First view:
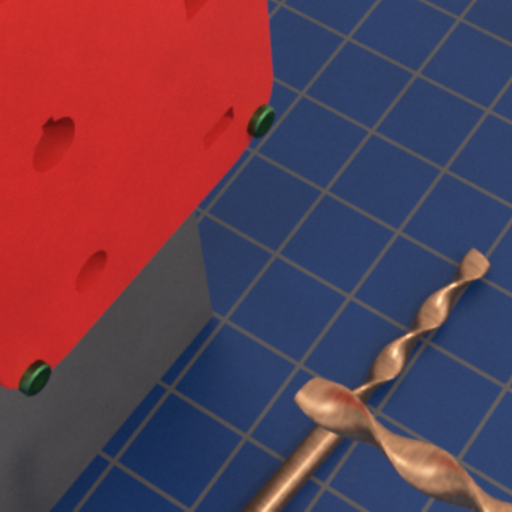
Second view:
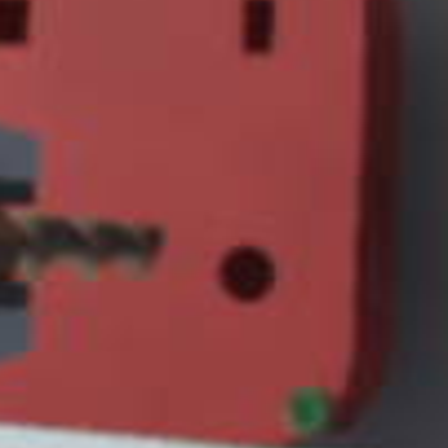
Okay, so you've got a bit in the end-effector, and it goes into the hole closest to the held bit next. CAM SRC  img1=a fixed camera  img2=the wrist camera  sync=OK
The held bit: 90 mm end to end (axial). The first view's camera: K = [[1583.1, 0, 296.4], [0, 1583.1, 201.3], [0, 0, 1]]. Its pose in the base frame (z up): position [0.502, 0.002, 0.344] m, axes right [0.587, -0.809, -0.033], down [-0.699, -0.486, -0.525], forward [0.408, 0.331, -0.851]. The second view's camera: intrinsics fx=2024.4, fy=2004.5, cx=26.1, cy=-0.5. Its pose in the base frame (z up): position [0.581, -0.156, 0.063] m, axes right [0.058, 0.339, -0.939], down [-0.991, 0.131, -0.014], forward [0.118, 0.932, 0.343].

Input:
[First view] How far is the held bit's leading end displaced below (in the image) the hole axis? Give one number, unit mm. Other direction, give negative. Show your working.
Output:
Leading end at (306, 389), hole at (91, 271)
Gap along the axis ≈ 40.3 mm
Pushed straight in, it lands at (98, 254)
Its miss has a component of 17.8 px up in the image
Scale that way ≈ 6.38 px/mm
Offset = 17.8 / 6.38 = 2.8 mm
=> -2.8
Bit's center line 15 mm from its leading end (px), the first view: (389, 443)
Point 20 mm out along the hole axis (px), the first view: (191, 336)
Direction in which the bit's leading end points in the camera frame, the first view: [-0.81, -0.49, 0.33]
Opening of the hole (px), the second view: (246, 273)
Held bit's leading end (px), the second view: (145, 251)
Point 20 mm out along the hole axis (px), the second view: (207, 273)
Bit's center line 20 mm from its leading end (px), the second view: (90, 249)
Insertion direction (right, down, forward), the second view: [0.34, 0.13, 0.93]
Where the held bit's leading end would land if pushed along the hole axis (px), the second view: (232, 255)

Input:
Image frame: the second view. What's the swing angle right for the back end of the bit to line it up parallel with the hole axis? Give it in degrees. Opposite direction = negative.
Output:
0
